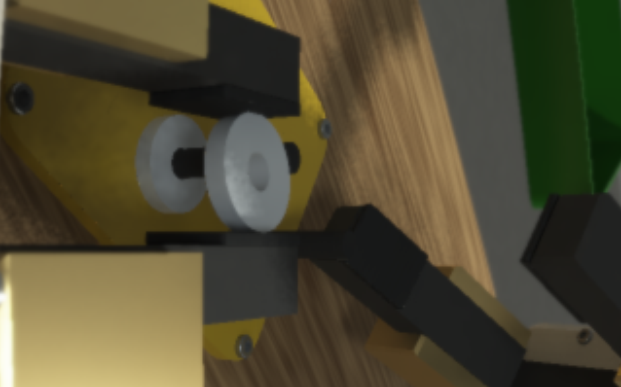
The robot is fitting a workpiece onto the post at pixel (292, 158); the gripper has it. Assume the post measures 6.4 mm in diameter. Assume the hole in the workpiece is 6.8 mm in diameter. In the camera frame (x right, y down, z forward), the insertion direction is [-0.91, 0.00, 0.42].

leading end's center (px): (238,174)
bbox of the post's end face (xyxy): [284, 142, 300, 174]
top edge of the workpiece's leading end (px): (231,115)
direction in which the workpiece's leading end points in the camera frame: [-0.91, 0.10, 0.41]
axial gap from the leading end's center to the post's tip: 2 mm
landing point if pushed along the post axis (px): (227,175)
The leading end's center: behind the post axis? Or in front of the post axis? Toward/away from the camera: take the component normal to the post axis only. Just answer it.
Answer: in front
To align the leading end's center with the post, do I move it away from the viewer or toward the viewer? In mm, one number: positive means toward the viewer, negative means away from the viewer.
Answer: -23
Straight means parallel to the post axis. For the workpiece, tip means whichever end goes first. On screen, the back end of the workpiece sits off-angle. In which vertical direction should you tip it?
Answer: Down
